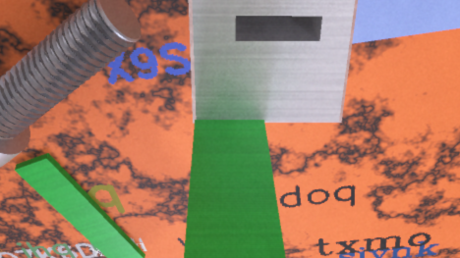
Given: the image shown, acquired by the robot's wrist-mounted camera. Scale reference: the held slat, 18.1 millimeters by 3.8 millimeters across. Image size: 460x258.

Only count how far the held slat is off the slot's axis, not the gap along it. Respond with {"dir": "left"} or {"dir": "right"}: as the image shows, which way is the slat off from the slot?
{"dir": "left"}
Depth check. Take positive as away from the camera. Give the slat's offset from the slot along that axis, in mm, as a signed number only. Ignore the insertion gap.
+23
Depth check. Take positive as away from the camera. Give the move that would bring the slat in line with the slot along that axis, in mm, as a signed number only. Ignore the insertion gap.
-23
